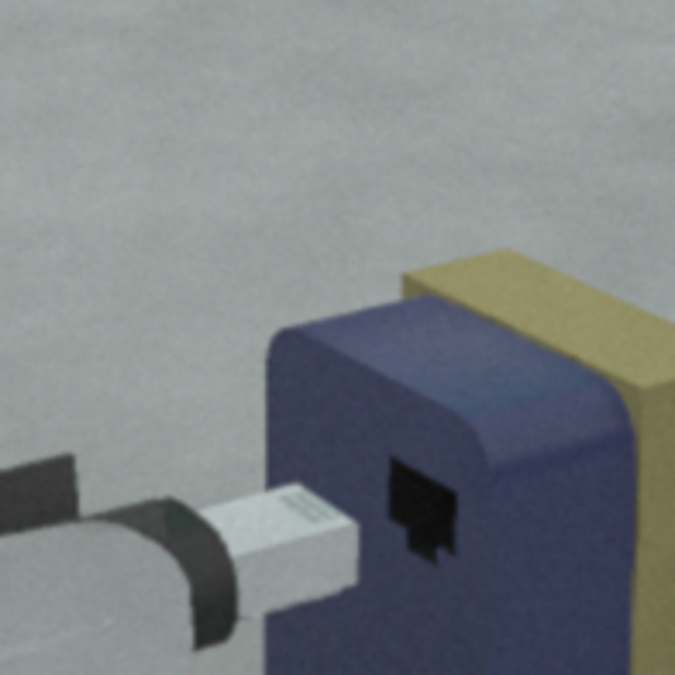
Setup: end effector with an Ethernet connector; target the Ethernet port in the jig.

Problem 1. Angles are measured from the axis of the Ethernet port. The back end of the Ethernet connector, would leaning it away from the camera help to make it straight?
No

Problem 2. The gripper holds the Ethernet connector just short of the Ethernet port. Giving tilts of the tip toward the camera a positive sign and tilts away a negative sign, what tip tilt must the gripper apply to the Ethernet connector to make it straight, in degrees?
-5°
